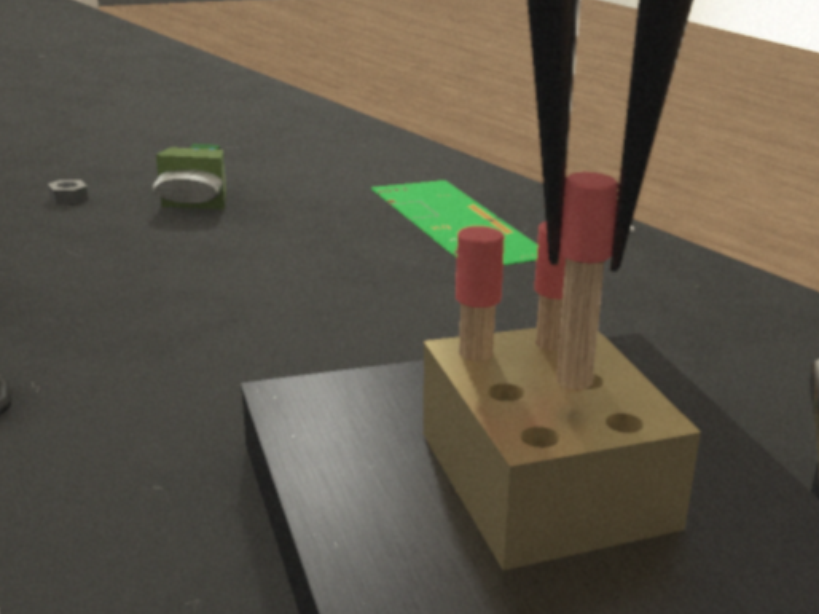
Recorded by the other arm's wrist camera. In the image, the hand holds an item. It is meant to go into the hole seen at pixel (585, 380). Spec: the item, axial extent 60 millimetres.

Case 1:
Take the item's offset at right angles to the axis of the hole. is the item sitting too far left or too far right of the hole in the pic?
too far left

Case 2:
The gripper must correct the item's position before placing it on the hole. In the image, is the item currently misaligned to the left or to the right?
To the left

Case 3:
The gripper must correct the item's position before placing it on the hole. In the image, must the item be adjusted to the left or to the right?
To the right

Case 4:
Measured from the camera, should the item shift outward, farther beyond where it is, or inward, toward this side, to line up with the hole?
Outward
